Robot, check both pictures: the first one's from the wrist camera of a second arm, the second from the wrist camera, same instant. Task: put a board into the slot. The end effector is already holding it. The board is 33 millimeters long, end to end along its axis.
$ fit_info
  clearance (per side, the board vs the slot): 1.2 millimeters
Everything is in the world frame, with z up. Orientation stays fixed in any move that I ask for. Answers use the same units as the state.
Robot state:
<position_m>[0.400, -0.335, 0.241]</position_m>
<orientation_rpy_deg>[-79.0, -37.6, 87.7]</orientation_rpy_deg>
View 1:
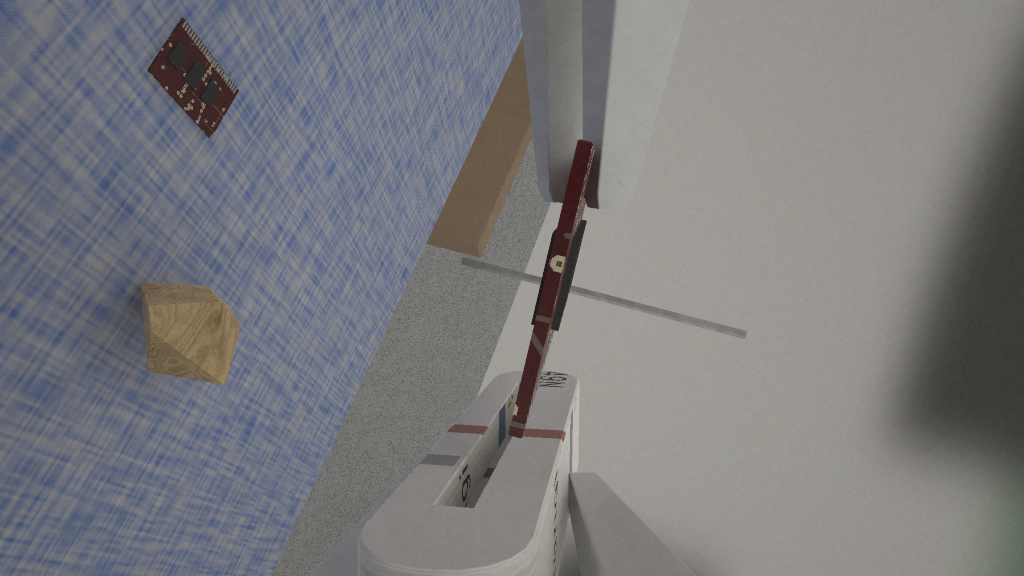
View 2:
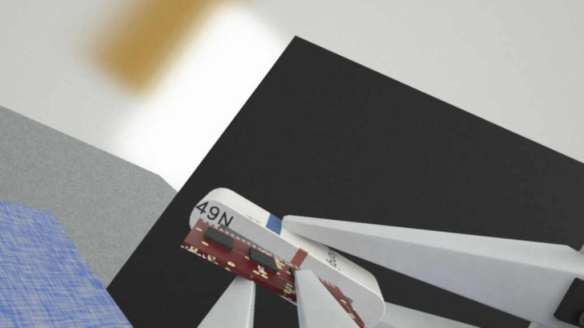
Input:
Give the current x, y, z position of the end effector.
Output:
[0.400, -0.335, 0.241]
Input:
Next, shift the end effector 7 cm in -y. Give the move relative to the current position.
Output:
[0.000, -0.070, 0.000]
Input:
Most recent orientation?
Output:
[-79.0, -37.6, 87.7]
